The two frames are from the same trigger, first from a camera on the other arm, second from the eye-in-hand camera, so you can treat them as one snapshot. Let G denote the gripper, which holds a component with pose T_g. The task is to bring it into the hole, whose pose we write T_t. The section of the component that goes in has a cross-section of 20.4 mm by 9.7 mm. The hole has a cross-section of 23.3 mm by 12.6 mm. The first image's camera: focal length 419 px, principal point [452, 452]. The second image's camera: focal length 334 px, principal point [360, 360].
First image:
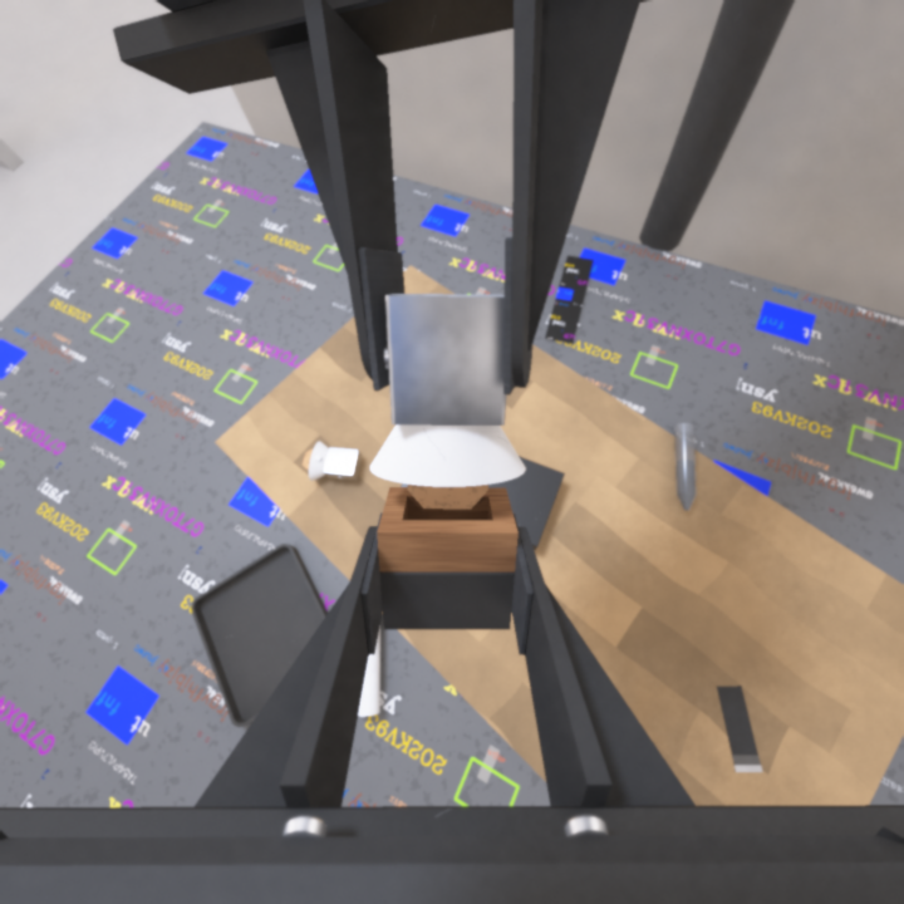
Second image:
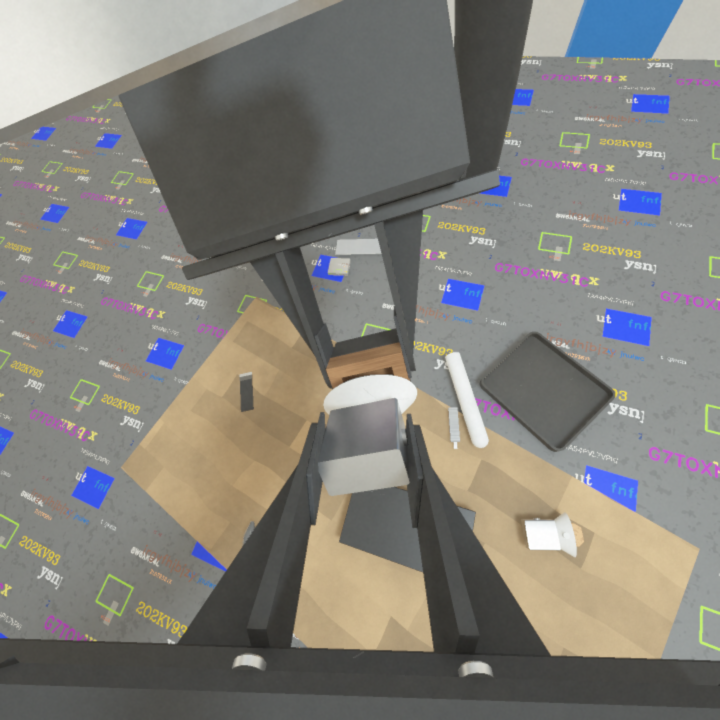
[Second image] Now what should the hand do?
It's lined up and straight, so slide it straight in.
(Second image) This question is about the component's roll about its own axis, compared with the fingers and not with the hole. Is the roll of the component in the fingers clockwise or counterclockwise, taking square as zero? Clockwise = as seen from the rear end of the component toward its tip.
Counterclockwise
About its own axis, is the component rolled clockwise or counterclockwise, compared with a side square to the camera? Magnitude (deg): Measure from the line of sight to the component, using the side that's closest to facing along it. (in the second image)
Counterclockwise, 20°
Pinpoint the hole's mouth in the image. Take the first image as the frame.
[447, 507]
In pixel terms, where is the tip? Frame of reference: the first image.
[447, 503]
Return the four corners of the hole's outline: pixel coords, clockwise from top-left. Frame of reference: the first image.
[406, 496], [488, 496], [493, 520], [402, 520]
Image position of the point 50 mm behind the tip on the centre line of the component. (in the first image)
[449, 308]
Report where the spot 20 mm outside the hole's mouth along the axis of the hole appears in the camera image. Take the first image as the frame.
[448, 438]
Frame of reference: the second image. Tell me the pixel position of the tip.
[370, 386]
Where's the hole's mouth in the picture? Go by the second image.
[370, 384]
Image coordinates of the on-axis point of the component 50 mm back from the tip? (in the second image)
[363, 467]
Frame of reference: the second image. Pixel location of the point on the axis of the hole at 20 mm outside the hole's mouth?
[367, 409]
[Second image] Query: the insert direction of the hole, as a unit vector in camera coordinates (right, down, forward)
[0.07, -0.43, 0.90]
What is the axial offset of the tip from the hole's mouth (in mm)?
1 mm
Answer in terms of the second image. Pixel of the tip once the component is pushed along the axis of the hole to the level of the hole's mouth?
[370, 385]
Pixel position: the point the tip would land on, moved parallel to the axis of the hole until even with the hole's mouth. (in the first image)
[447, 506]
